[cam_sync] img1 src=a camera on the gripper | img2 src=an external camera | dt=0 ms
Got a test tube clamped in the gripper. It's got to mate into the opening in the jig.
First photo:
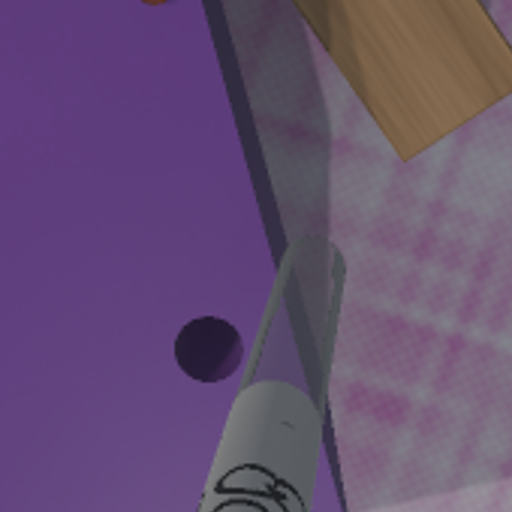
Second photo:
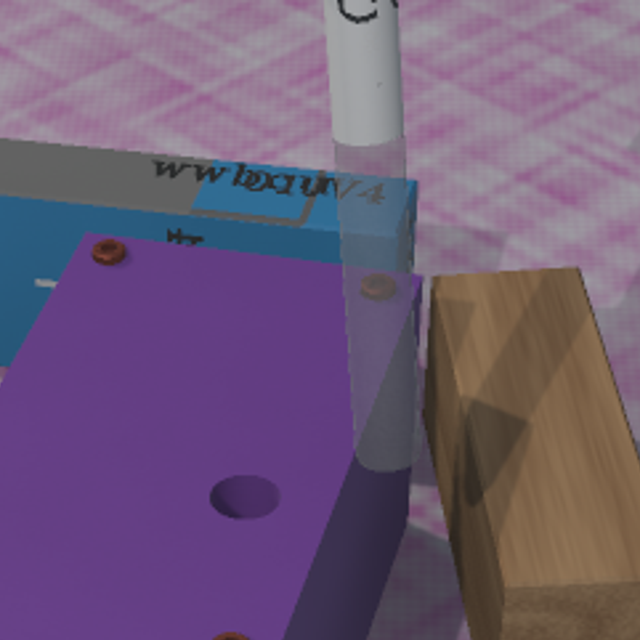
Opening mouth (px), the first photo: (208, 349)
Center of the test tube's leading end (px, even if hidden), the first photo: (313, 265)
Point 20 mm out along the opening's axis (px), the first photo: (206, 433)
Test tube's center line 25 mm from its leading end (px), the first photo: (296, 338)
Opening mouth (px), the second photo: (245, 497)
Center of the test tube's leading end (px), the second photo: (388, 457)
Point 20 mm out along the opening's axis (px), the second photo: (245, 376)
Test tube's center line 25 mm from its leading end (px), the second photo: (378, 287)
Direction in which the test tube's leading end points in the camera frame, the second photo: [0.17, 0.83, 0.53]
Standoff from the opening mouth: 3.0 mm
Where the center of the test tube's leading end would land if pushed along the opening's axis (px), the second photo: (387, 474)
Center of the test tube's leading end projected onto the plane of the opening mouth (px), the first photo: (312, 256)

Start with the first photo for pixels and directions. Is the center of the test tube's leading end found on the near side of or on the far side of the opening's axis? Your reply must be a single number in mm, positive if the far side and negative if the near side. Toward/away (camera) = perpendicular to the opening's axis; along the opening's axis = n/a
-12.5

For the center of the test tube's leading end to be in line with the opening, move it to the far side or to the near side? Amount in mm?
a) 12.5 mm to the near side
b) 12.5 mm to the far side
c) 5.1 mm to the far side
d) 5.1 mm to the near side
b

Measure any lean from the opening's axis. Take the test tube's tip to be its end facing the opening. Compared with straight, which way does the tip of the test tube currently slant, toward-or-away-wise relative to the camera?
Away from the camera

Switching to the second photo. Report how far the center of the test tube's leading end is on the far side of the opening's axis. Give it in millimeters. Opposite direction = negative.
5.3

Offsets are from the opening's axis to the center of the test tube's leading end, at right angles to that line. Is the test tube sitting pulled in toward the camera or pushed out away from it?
Pushed out away from the camera, 5.3 mm.
